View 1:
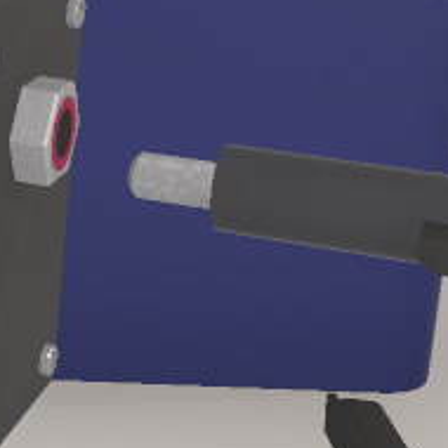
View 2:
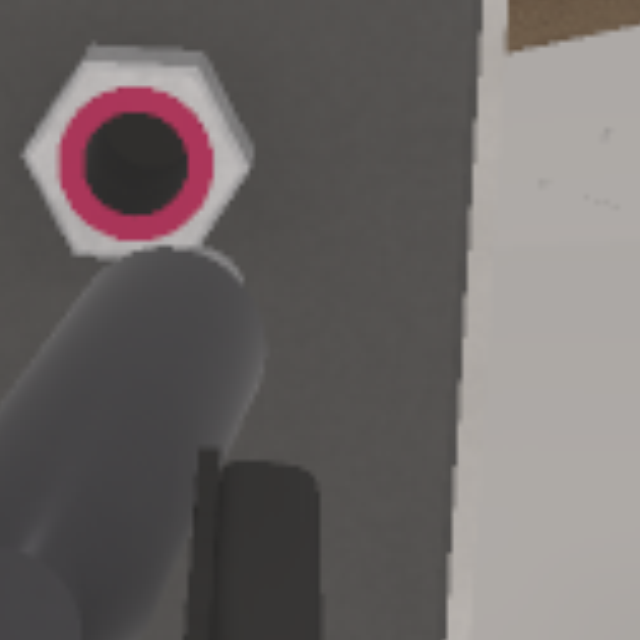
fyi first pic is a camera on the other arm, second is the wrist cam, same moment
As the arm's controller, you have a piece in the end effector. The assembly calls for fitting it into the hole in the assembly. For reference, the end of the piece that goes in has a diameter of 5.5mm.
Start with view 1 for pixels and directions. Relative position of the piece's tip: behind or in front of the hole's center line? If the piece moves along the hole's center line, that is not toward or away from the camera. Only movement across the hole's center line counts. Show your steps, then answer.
View 1: tip at (134, 173), hole at (63, 133)
View 2: tip at (198, 292), hole at (135, 163)
Let g be the gap along the axis, d the offset away from view 1's camera, and s the offset downward in view 1
s ≈ 3.3 mm
In view 1 it looks 9.1 mm out along the axis: 0.96 g + 0.28 d = 9.1
In view 2 it looks 5.7 mm across the axis (right is positive): 1.0 d = 5.7
Solving: g = 7.8 mm, d = 5.7 mm
So: behind

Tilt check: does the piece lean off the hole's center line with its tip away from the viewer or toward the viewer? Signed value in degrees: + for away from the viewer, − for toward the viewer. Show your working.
If it were straight, the piece would be seen about 77° from end-on
It's seen about 72° from end-on
Its rear end leans 77 - 72 = 5° toward the viewer, so its tip points away from the viewer
So: 5
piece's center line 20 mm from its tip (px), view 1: (298, 198)
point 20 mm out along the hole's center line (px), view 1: (230, 161)
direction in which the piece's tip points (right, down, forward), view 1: [-0.92, -0.11, 0.38]
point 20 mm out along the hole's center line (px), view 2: (98, 263)
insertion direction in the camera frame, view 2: [0.04, -0.10, 0.99]
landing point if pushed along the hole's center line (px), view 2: (208, 252)
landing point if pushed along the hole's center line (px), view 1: (72, 163)
